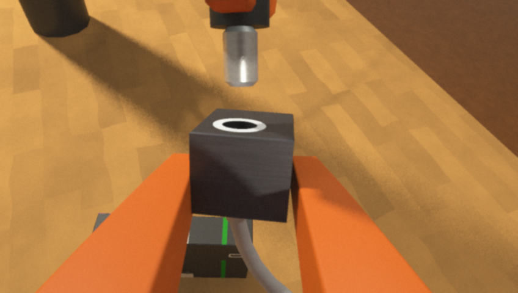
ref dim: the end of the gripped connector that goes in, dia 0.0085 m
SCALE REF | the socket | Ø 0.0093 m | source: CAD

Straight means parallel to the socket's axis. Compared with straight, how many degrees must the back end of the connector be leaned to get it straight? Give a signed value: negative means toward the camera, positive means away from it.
-3°

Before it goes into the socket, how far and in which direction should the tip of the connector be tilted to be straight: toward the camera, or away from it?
3° away from the camera

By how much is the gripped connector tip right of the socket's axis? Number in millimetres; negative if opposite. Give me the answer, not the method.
0

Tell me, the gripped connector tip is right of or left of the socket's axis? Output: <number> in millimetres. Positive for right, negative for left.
0

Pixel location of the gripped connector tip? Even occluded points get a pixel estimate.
(241, 85)

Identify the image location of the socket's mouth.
(239, 124)

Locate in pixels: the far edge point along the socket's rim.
(239, 120)

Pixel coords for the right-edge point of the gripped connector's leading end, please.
(253, 85)

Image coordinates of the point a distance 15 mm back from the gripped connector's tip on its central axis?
(239, 22)

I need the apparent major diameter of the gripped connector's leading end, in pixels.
24 px

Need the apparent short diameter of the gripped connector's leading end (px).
2 px

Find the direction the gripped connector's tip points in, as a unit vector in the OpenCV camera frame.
[0.01, 0.97, 0.25]

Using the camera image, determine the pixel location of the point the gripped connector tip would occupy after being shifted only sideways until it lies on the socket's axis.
(241, 85)

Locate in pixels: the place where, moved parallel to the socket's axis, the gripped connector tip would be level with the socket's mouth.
(239, 124)
